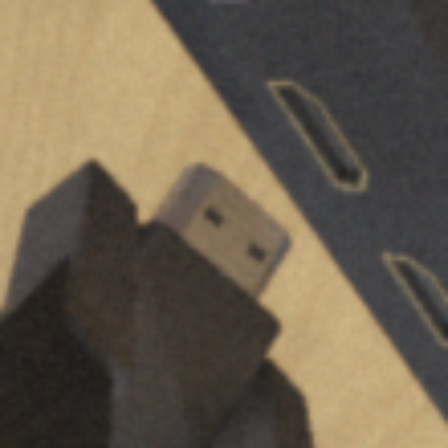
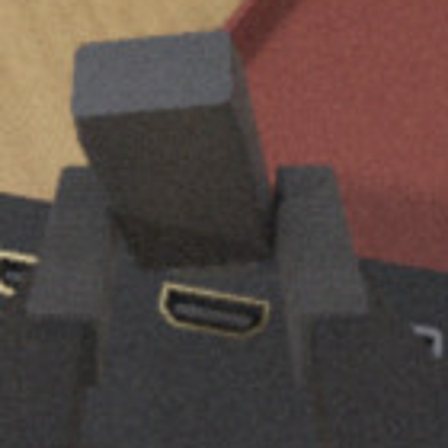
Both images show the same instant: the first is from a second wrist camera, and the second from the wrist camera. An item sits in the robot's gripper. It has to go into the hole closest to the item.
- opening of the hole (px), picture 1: (322, 136)
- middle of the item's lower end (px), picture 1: (245, 203)
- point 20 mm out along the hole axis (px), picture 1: (213, 276)
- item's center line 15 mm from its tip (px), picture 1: (170, 321)
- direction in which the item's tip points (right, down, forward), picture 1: [0.50, -0.82, 0.28]
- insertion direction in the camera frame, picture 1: [0.57, -0.74, 0.36]
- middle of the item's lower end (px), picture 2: (216, 262)
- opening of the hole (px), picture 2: (212, 312)
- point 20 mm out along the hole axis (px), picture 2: (207, 255)
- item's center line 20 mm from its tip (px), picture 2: (192, 192)
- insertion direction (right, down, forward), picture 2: [0.00, 0.45, 0.90]
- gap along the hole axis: 10.2 mm
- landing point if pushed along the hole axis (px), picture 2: (218, 290)
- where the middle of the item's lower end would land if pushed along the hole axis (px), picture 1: (299, 134)
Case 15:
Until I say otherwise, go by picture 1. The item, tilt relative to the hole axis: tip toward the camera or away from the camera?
toward
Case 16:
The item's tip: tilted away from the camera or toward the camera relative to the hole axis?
toward
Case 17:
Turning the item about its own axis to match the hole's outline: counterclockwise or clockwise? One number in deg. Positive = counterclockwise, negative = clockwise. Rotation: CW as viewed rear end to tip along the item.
-13
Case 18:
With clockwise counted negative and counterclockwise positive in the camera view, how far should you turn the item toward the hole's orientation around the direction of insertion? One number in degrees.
-13°
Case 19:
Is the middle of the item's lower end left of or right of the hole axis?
left
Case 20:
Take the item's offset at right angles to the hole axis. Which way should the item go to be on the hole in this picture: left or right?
right
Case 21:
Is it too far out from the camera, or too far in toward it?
Too far out from the camera, 2.9 mm.
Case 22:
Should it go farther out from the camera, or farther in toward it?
Farther in toward the camera, 2.9 mm.
